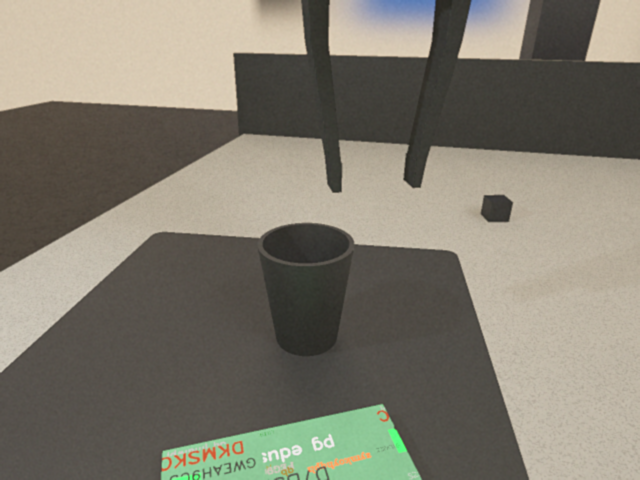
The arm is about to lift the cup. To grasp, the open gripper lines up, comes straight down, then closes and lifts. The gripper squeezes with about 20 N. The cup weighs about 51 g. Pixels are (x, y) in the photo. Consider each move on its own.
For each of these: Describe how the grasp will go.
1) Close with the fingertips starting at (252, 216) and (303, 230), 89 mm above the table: The fingers miss it, and close on air.
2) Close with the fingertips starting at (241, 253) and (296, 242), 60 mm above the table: The fingers miss it, and close on air.
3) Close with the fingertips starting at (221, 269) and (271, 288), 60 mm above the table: A finger hits the cup on the way in.
